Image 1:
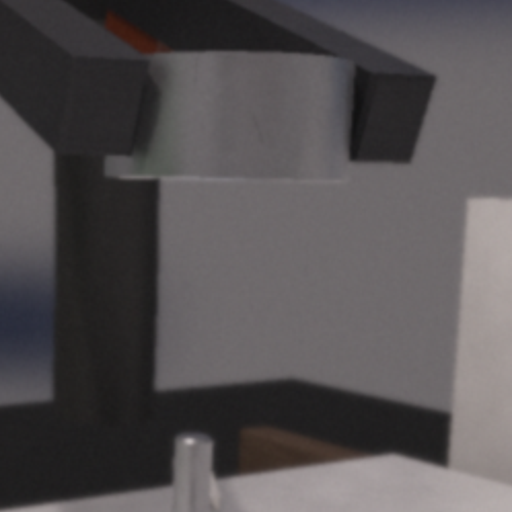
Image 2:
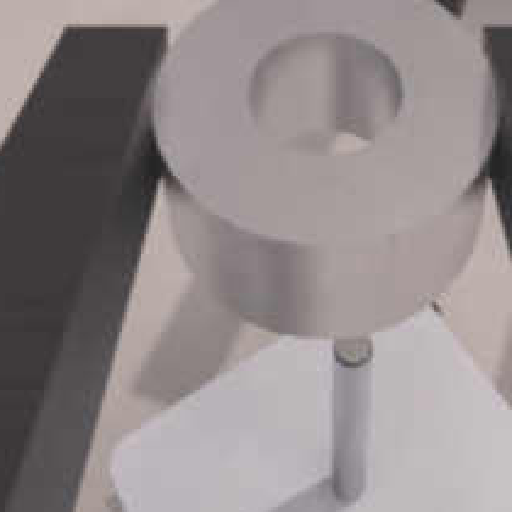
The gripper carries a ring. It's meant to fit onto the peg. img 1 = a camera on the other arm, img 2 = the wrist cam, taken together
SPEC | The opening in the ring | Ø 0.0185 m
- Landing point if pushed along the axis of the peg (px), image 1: (212,433)
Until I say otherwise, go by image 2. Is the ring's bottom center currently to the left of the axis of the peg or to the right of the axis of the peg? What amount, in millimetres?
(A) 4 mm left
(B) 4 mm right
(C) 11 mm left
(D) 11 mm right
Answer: A
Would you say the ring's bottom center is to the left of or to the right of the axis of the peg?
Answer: Left
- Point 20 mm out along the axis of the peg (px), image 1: (199,323)
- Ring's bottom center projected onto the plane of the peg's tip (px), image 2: (325,355)
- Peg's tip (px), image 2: (352,346)
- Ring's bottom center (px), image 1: (224,179)
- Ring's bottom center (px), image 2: (325,187)
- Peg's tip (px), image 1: (193,436)
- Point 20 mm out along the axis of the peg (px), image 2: (355,278)
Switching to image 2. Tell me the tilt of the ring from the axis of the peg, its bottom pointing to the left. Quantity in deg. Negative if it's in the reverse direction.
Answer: 0.0
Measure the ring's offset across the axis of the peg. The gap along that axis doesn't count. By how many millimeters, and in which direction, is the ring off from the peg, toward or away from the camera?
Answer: 2 mm toward the camera
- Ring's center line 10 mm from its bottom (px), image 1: (226,121)
